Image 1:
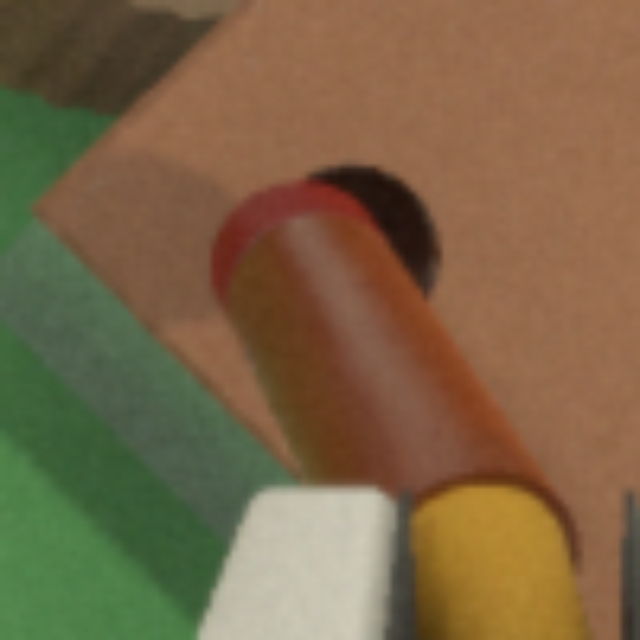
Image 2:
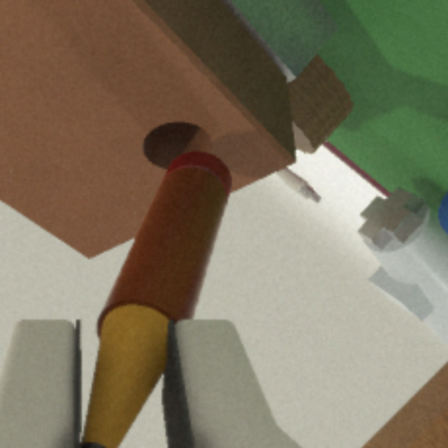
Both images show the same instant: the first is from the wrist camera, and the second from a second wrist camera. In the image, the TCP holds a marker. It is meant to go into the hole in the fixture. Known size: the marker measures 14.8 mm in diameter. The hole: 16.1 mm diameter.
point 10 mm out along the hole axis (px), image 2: [177, 180]
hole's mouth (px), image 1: [351, 254]
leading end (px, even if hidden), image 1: [293, 259]
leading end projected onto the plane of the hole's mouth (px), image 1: [296, 255]
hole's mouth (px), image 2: [177, 147]
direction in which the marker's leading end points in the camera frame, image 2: [0.30, -0.56, 0.77]
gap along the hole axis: 9.6 mm
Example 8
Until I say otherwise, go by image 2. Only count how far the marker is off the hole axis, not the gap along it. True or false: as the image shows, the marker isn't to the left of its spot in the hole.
True
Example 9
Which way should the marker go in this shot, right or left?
It should go left.
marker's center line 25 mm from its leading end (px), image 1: [363, 380]
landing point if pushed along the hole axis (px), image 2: [198, 147]
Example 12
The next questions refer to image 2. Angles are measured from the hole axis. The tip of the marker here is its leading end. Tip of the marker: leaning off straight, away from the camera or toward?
Away
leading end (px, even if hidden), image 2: [199, 179]
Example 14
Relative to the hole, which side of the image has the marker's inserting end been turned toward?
Right
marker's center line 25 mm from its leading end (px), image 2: [177, 238]
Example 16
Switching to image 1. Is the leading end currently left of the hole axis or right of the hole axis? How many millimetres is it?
4.9 mm left
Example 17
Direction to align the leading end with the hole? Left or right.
right
